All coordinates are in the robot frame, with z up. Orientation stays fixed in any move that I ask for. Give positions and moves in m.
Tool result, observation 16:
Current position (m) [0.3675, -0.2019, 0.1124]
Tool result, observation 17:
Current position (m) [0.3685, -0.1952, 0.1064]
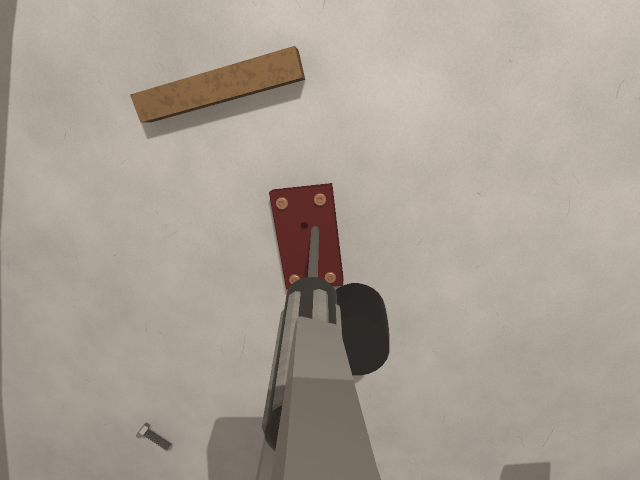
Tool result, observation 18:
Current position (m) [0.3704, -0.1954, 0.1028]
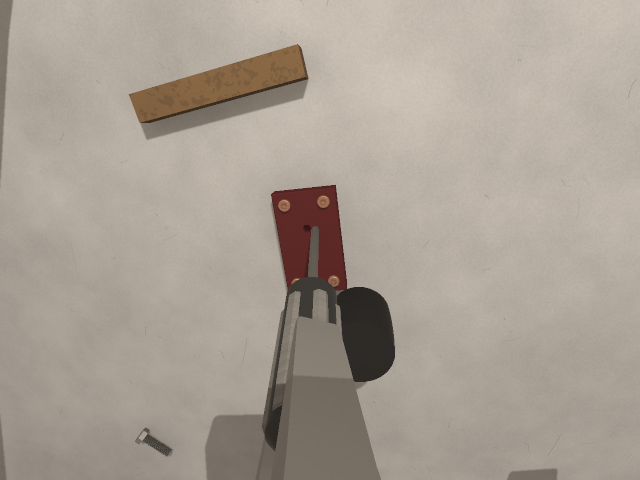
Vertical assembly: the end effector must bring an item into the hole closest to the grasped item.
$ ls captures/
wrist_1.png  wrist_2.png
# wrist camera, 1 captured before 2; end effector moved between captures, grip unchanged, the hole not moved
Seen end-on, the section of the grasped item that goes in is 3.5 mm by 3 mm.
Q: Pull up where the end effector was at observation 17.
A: [0.3685, -0.1952, 0.1064]
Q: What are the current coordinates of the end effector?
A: [0.3704, -0.1954, 0.1028]
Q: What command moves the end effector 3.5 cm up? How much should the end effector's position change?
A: [0.0000, 0.0000, 0.0350]
